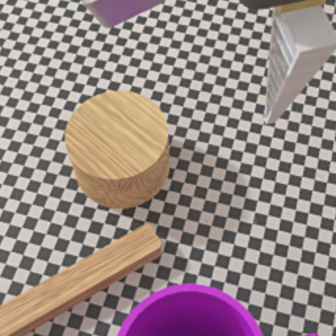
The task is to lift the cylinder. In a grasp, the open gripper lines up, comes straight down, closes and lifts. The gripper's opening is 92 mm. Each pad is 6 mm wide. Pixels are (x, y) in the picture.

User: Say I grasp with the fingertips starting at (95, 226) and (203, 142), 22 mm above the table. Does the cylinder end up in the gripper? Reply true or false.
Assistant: false
